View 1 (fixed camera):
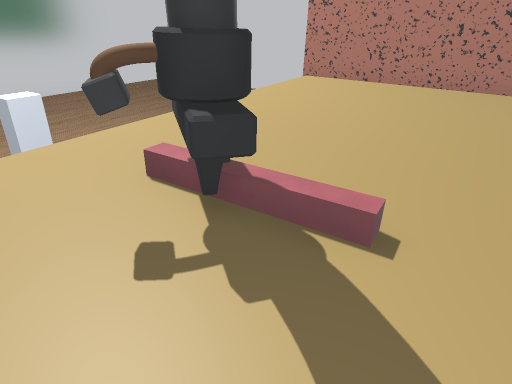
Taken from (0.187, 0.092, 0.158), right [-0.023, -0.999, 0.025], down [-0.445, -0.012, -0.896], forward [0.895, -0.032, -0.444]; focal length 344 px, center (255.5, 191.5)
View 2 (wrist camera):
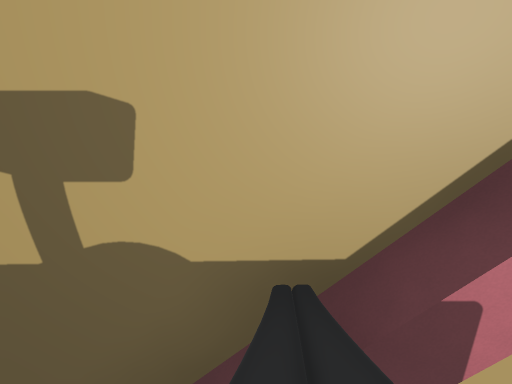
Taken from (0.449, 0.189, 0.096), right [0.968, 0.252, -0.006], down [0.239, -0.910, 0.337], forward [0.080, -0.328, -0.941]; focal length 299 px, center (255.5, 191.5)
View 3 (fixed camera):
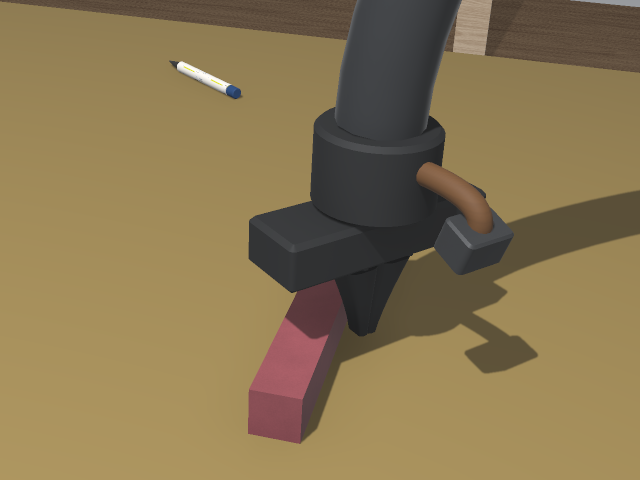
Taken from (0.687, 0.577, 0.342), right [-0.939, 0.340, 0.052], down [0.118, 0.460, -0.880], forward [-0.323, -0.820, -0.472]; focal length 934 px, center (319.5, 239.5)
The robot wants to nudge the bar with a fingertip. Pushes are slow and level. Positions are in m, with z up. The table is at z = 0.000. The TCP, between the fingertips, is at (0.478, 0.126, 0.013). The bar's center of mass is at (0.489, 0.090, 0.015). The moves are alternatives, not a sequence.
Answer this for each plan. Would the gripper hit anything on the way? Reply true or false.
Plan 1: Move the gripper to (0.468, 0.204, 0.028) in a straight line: false
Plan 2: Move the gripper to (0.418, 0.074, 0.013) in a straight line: false
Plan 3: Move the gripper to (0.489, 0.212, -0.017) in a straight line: true
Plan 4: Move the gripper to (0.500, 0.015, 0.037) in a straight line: true
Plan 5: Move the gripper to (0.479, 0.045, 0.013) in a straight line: true
